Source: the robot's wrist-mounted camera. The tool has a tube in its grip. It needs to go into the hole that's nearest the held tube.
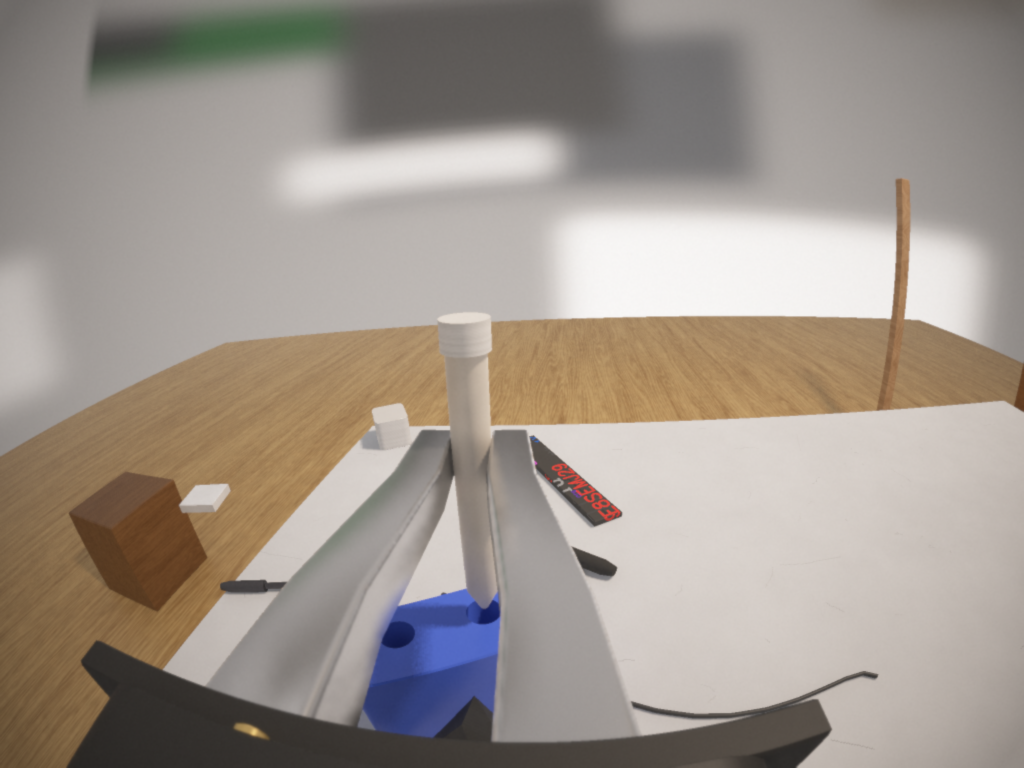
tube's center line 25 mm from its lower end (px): (479, 553)
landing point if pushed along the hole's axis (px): (485, 615)
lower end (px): (484, 605)
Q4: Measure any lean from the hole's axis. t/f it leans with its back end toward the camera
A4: true
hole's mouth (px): (483, 611)
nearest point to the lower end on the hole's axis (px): (482, 601)
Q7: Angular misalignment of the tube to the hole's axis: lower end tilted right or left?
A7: left
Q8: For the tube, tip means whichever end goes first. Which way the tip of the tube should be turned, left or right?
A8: It should be turned to the right.
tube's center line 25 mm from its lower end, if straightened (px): (475, 552)
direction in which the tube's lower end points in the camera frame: [0.02, 0.94, 0.34]
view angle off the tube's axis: 42°
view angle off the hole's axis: 43°
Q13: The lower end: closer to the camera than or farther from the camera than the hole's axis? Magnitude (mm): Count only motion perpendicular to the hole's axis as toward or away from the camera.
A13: 2.0 mm closer
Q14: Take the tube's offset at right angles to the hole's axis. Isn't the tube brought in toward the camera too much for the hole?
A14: Yes
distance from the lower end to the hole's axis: 2.1 mm
